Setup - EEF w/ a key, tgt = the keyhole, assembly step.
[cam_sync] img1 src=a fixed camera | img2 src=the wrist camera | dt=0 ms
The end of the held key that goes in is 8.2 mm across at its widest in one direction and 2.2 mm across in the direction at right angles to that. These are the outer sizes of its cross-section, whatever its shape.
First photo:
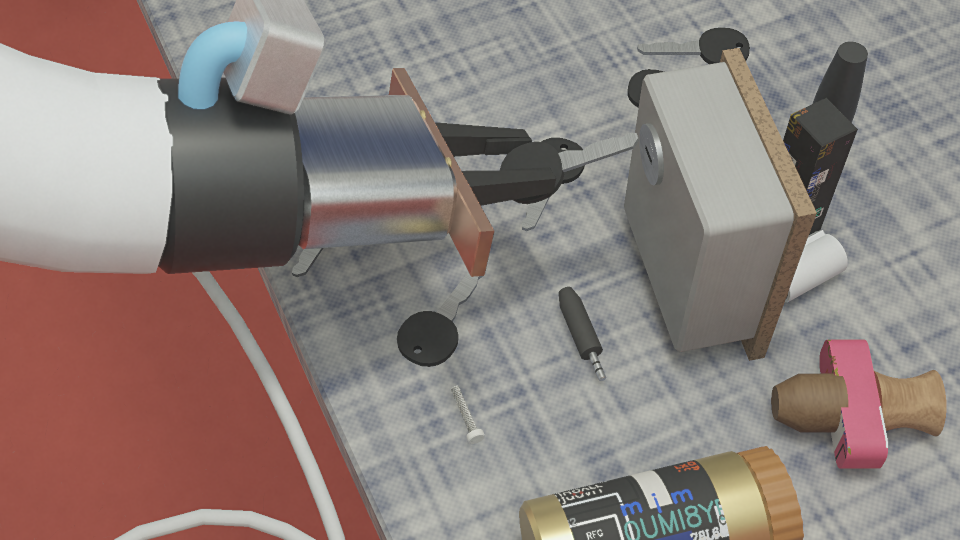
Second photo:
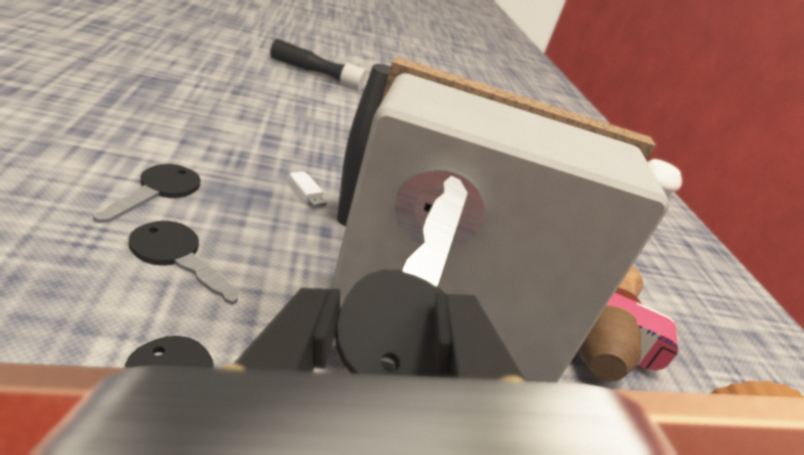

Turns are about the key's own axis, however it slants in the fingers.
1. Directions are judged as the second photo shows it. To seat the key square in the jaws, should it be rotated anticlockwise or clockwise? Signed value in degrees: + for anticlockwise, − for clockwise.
17

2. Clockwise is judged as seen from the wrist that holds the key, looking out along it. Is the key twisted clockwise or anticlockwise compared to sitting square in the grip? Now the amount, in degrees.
clockwise, 17°

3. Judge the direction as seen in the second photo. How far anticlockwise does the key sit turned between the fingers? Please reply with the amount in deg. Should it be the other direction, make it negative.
-17
